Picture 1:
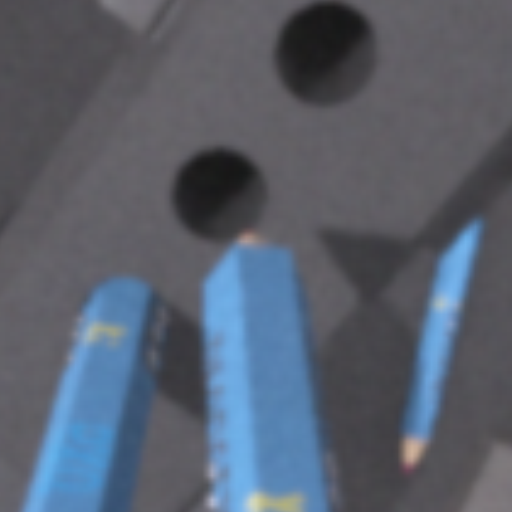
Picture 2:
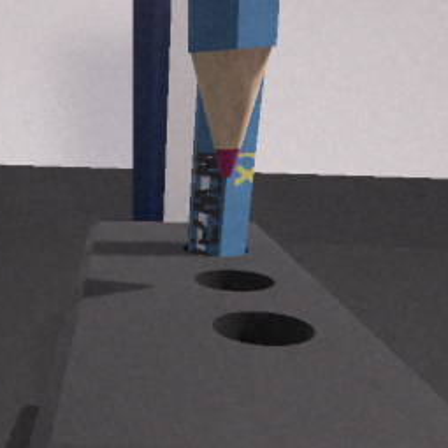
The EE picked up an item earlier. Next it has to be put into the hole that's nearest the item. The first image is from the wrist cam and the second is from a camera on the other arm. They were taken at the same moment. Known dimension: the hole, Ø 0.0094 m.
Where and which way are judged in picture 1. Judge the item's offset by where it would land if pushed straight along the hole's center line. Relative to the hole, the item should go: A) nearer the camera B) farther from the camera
B
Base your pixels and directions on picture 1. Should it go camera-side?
No.
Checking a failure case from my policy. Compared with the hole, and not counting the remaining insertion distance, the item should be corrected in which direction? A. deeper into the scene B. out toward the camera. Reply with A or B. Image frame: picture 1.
A
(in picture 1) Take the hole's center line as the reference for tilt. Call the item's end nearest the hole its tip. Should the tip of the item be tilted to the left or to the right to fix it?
The tip should be tilted to the right.
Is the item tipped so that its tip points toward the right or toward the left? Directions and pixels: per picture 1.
Its tip points toward the left.
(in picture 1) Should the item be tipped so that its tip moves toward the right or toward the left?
Its tip should move toward the right.
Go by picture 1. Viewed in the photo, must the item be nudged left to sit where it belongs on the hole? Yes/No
Yes
